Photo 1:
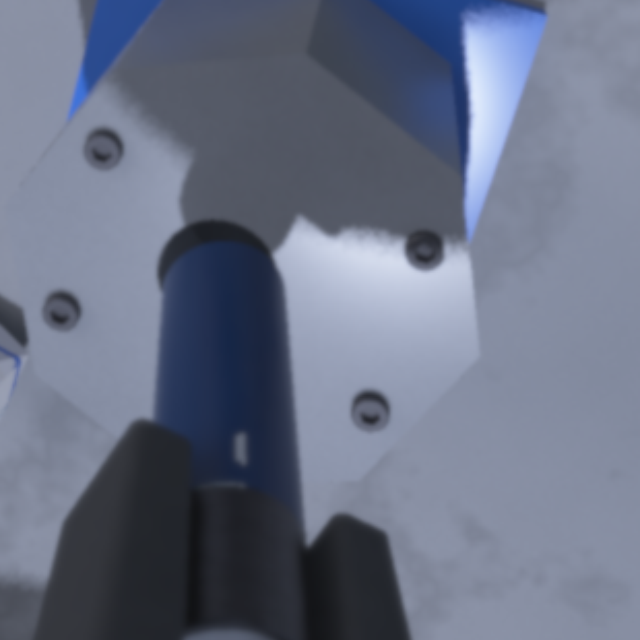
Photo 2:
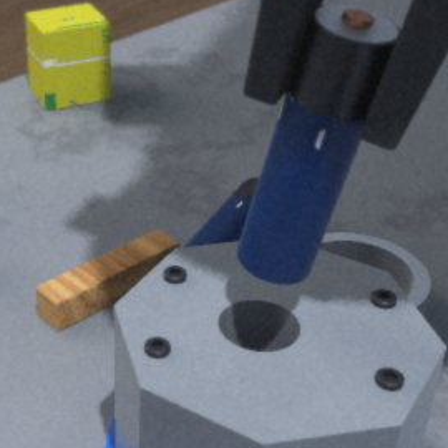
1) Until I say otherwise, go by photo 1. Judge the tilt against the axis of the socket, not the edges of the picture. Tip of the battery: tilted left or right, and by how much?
Left by 10°
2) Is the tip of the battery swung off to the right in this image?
No.
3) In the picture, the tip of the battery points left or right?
left
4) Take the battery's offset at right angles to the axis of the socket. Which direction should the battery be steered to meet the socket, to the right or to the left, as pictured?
It should be steered to the left.
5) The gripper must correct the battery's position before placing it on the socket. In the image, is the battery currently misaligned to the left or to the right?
To the right
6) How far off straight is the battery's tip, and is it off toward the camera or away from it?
4°, toward the camera
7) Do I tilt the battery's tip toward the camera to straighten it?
No.
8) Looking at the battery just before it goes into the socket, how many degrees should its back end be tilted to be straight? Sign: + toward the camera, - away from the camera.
+4°
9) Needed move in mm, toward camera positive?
-5.2 mm
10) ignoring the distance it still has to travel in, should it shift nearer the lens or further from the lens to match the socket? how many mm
further from the lens, 5.2 mm
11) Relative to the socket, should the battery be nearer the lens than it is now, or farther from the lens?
Farther
